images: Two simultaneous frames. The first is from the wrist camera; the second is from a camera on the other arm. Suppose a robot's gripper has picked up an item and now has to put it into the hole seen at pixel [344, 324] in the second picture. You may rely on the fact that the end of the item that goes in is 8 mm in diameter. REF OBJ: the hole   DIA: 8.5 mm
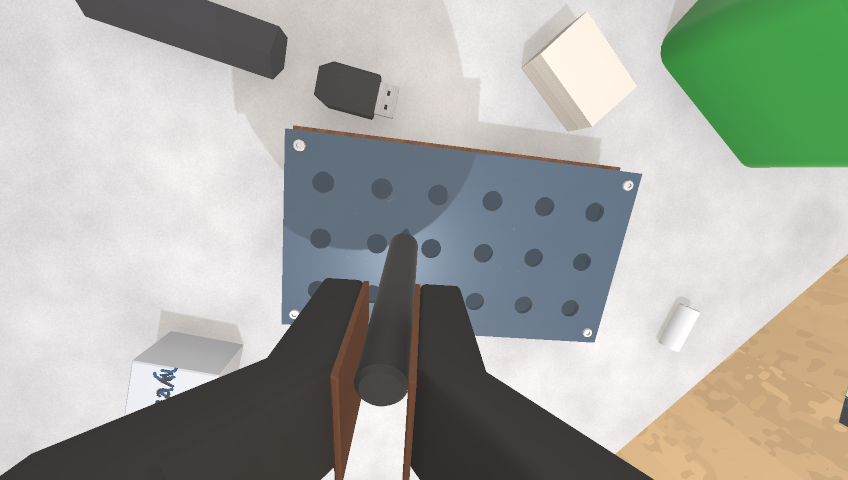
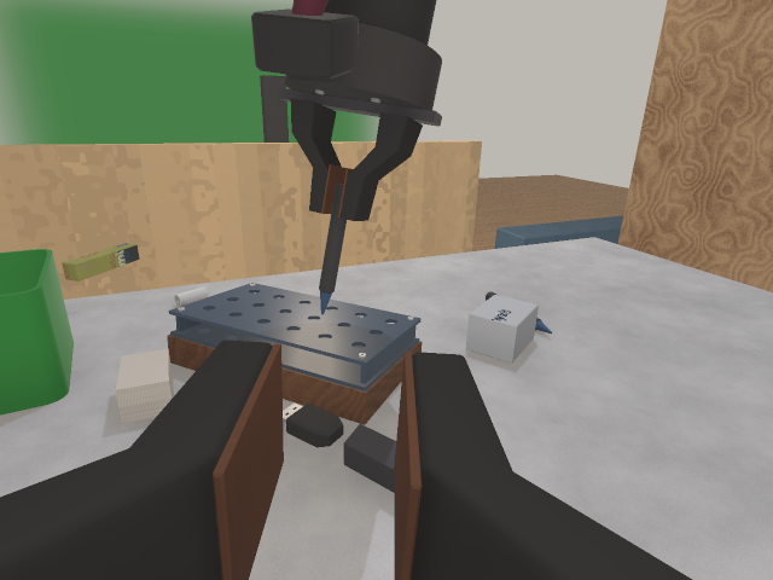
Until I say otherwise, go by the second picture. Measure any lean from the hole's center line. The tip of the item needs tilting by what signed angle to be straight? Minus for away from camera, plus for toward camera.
-3°

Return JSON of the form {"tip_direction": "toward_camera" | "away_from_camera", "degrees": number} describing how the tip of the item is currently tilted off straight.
{"tip_direction": "toward_camera", "degrees": 3}

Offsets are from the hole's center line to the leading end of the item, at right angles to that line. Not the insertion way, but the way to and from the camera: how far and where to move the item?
2.0 mm farther from the camera

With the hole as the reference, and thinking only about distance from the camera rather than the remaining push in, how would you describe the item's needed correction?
Further from the camera

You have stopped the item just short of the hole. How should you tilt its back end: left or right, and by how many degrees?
Left, 8°

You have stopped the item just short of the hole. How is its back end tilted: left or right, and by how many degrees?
Right, 8°

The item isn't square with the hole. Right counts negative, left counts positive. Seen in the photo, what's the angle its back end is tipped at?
-8°

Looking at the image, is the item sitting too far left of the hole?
Yes
